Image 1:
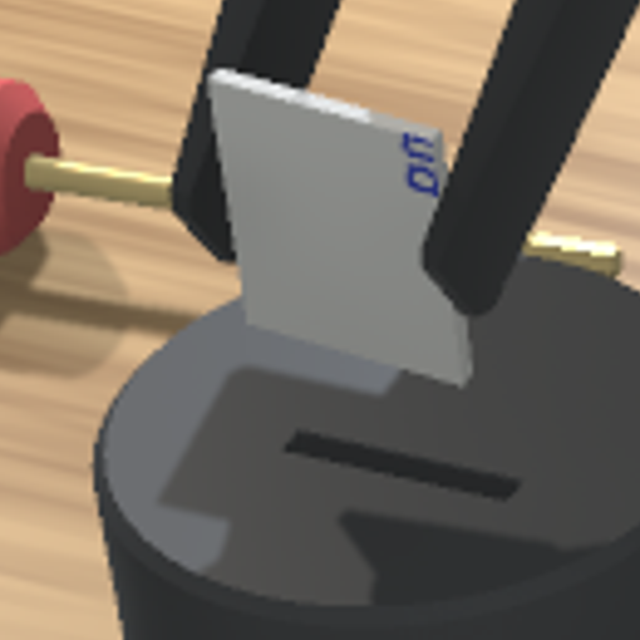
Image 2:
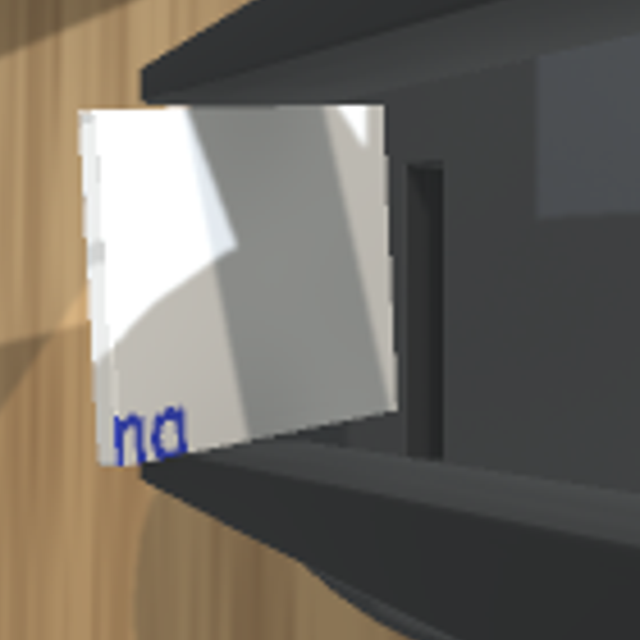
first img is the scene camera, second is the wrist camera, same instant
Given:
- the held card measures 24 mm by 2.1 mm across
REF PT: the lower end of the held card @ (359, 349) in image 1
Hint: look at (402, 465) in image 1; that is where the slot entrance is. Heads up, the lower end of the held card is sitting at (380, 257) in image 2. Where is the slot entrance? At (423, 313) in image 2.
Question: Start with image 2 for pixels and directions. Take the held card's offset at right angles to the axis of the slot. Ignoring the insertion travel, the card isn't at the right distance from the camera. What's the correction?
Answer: Move it farther from the camera.
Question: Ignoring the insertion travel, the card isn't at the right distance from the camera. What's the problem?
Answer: It's too close to the camera.
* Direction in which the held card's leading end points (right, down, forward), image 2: [0.74, -0.08, 0.67]
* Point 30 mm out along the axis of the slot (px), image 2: (223, 315)
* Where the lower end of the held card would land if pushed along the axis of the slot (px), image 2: (449, 260)
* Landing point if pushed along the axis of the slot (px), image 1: (374, 443)
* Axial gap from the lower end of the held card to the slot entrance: 11.5 mm
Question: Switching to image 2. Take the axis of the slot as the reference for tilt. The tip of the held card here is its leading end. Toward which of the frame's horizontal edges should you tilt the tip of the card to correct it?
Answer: Toward the bottom edge
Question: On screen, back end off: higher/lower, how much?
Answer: Lower, 5°
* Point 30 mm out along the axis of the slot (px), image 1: (364, 215)
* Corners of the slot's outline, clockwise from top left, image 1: (299, 431), (522, 481), (506, 500), (283, 449)
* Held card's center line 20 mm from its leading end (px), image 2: (214, 276)
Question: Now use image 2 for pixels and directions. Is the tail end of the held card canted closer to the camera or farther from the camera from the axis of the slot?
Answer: Farther
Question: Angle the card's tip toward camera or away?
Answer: away
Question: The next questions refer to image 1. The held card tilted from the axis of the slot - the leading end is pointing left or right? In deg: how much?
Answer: 0°
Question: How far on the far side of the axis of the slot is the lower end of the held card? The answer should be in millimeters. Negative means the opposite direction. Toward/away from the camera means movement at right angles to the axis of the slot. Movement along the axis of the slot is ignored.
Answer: 4.4
